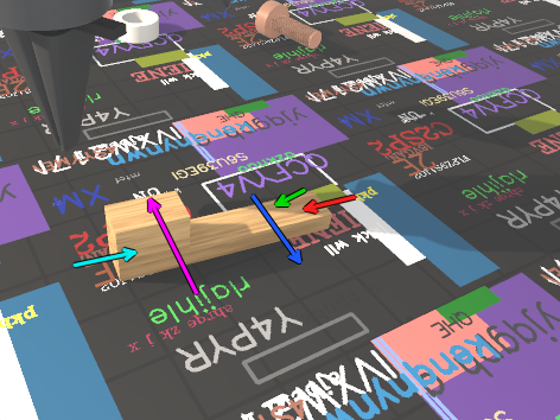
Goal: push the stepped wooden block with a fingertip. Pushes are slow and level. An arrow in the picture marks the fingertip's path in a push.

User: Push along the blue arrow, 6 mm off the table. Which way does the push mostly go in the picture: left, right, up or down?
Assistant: down

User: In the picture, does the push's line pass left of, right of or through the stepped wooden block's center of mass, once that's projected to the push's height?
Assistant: Right of it

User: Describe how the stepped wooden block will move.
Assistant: It slides, and turns clockwise by about 35° (seen from above).
